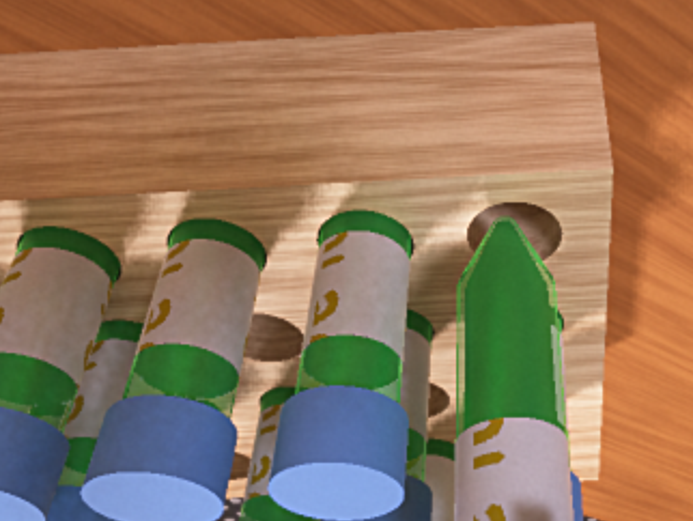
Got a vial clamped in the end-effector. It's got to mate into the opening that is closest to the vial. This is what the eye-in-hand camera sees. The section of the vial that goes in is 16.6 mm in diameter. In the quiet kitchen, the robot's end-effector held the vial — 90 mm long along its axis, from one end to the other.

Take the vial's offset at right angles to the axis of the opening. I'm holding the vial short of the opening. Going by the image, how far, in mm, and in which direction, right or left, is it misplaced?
1.8 mm, left
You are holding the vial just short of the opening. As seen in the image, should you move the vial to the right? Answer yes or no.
Yes
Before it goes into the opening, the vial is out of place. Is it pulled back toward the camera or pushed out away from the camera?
Pulled back
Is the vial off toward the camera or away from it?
toward
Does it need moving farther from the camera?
Yes.
